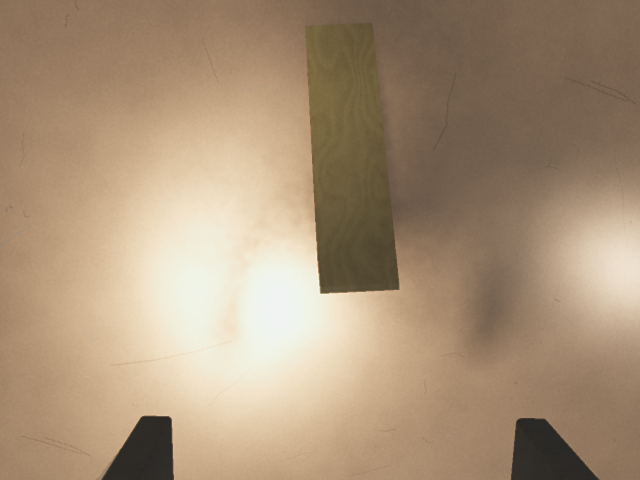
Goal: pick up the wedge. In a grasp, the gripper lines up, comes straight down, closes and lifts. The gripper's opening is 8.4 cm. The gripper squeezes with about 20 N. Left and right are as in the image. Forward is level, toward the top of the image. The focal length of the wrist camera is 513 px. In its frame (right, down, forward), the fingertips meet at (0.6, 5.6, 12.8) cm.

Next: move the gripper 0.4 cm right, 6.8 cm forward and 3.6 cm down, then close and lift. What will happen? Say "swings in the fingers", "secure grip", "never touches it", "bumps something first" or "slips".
secure grip

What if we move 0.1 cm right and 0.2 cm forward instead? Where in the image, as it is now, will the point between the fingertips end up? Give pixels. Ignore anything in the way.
(347, 457)
